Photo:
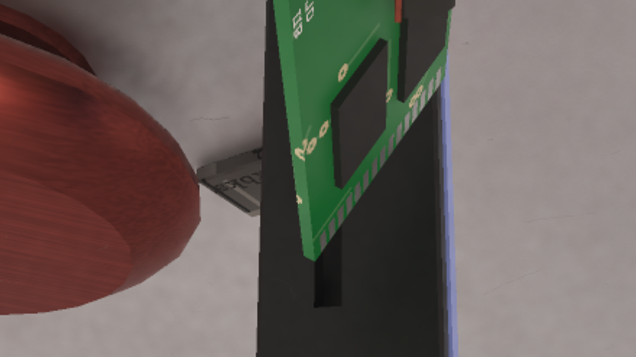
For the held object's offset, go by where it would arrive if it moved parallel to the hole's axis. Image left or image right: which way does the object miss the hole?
Image right
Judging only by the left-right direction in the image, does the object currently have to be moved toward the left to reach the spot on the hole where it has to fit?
Yes
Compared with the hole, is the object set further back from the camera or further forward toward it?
Further forward
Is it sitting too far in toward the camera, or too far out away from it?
Too far in toward the camera
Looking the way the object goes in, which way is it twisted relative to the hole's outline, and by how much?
Clockwise, 31°
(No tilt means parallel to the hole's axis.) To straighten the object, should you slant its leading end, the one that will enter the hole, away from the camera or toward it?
away
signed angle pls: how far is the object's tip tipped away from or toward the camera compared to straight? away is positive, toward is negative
-2°
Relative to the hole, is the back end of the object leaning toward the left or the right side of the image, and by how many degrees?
Toward the right side, 9 degrees
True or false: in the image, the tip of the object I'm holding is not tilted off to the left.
False
